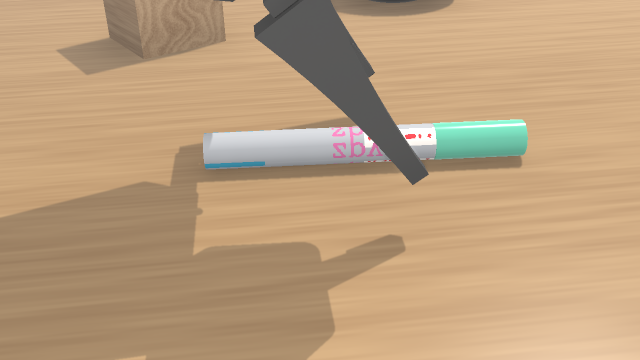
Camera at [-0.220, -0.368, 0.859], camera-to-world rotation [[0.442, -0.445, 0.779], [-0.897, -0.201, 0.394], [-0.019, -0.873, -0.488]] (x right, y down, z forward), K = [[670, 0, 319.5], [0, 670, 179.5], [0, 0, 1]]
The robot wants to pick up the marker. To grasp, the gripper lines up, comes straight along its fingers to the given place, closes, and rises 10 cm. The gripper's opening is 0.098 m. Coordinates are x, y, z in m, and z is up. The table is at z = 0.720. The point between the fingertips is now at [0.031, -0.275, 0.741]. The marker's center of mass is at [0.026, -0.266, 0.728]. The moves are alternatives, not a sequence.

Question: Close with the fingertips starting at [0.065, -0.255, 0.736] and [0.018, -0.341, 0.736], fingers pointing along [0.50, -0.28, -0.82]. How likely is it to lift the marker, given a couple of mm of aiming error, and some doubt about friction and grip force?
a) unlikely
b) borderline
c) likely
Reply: a

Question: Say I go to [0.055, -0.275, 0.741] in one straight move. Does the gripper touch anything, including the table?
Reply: No

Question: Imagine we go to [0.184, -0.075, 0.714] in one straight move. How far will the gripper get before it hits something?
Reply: About 0.048 m
